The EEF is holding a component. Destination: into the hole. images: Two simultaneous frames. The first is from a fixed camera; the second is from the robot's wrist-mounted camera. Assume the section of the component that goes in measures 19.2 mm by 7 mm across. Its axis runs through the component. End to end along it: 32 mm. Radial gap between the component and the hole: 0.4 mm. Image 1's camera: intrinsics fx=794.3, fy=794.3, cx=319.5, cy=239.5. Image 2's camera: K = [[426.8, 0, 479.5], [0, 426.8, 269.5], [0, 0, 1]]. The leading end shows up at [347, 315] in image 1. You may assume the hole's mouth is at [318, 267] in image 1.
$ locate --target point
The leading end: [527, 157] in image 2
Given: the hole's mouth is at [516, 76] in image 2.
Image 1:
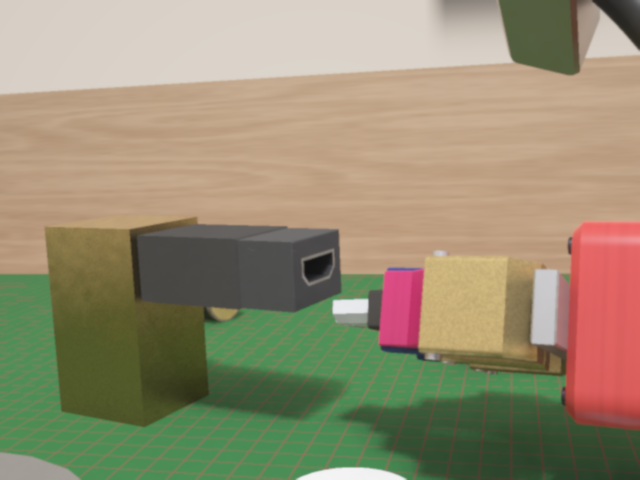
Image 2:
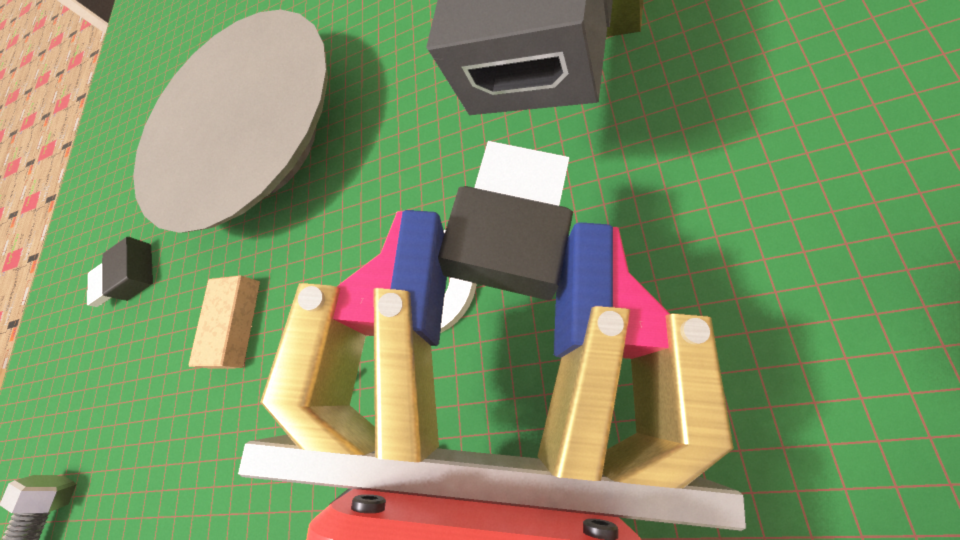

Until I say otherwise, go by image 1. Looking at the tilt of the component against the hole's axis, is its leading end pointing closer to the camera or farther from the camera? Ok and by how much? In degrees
4° farther
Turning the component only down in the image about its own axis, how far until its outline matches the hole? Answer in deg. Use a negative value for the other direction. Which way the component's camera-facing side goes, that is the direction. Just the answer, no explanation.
+20
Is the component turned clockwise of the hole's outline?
Yes.
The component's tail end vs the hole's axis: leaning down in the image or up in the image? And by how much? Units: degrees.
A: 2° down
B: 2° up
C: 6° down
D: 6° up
D
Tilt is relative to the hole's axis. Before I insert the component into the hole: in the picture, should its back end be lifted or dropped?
Dropped
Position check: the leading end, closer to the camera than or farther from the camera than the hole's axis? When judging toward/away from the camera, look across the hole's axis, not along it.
farther
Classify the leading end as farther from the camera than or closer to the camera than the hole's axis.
farther
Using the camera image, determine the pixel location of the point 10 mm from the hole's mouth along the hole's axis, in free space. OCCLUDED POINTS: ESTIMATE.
[345, 269]
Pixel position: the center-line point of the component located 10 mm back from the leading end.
[374, 314]
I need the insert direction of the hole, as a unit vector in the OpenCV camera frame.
[-0.87, -0.03, 0.49]
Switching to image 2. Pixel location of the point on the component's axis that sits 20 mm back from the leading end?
[508, 230]
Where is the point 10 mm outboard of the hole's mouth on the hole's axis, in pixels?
[509, 116]
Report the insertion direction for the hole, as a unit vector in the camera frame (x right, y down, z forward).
[0.17, -0.95, 0.25]
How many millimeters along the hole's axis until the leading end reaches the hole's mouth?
10.4 mm
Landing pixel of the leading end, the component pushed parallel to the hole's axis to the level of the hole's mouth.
[532, 119]
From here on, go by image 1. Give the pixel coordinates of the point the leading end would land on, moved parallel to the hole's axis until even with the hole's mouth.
[320, 312]
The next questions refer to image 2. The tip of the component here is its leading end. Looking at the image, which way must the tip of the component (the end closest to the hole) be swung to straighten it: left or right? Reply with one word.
left
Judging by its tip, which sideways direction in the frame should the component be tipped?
Left
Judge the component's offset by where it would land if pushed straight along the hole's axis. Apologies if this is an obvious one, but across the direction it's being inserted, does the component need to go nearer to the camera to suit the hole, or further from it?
nearer
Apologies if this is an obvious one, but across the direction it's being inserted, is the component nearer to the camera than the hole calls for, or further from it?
further
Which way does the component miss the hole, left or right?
right
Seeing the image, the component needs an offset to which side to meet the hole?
The left
